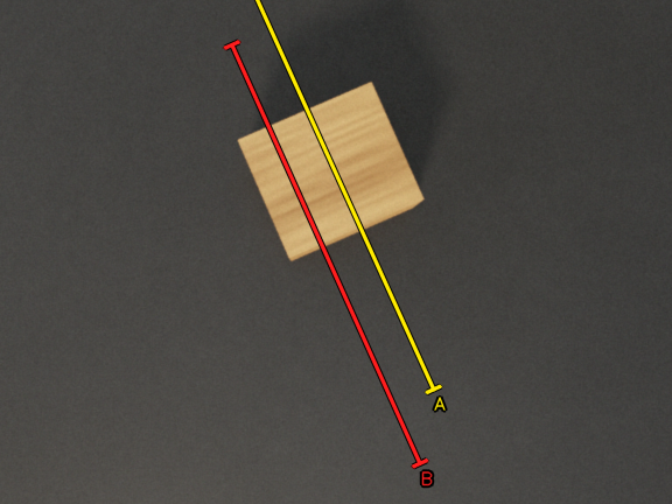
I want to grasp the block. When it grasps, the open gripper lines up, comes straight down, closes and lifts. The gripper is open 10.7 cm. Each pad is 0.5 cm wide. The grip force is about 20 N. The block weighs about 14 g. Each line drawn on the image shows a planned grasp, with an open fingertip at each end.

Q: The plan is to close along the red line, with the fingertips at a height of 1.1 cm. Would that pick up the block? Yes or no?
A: Yes
